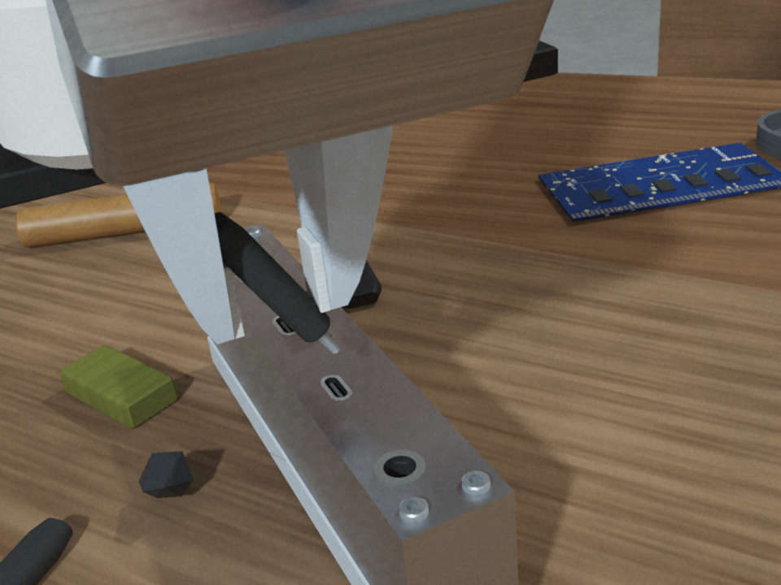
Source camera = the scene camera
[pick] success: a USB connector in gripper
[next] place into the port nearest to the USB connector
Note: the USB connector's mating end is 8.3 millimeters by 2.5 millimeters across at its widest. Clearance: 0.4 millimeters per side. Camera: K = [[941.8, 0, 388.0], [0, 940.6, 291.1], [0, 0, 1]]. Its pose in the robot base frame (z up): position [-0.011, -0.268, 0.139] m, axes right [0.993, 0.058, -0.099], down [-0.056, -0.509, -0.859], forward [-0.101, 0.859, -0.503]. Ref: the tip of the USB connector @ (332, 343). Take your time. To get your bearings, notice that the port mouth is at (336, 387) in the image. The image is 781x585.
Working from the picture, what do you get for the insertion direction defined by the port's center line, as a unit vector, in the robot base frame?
[0.00, 0.00, -1.00]
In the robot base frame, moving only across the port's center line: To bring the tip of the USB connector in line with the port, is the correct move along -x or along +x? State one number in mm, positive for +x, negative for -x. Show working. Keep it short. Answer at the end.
Move right ≈ -0.8 mm, along [0.98, 0.20, 0.00]
Move to the far side ≈ -1.0 mm, along [-0.20, 0.98, 0.00]
x: -0.8 × 0.98 + -1.0 × -0.2 = -0.6 mm
So: -0.6
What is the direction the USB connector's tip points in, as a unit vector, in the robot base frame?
[0.45, 0.22, -0.87]
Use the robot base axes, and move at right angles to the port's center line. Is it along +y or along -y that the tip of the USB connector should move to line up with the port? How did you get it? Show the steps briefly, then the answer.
Move right ≈ -0.8 mm, along [0.98, 0.20, 0.00]
Move to the far side ≈ -1.0 mm, along [-0.20, 0.98, 0.00]
y: -0.8 × 0.2 + -1.0 × 0.98 = -1.1 mm
So: -y
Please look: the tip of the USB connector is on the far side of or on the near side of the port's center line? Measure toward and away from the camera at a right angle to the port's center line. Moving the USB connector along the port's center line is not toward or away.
far side
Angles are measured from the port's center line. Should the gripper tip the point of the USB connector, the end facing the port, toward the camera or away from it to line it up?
Toward the camera
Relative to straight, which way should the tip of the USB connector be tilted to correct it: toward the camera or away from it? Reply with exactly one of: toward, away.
toward
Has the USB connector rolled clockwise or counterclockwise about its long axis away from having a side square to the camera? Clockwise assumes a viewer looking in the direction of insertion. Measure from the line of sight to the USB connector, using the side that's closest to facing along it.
clockwise
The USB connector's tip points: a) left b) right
b
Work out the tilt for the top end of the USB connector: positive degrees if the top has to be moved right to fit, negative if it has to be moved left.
+29°
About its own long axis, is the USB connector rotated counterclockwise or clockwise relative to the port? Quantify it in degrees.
clockwise, 3°
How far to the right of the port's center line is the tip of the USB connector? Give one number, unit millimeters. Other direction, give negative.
0.8
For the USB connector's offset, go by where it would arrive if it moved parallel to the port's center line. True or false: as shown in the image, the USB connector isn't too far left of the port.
True
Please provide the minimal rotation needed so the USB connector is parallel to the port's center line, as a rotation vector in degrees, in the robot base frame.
[-13, 27, 0]
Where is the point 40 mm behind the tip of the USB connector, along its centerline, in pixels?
(220, 232)
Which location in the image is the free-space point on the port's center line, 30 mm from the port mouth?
(318, 277)
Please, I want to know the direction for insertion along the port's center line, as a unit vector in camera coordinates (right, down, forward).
[0.10, 0.86, 0.50]
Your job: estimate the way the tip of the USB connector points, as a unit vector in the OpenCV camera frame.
[0.54, 0.61, 0.58]
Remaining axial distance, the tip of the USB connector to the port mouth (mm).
11.6 mm
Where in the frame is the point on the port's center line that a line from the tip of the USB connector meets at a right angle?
(329, 346)
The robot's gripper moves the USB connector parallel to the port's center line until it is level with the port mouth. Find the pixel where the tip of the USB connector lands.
(338, 384)
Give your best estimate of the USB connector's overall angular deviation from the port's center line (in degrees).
30°
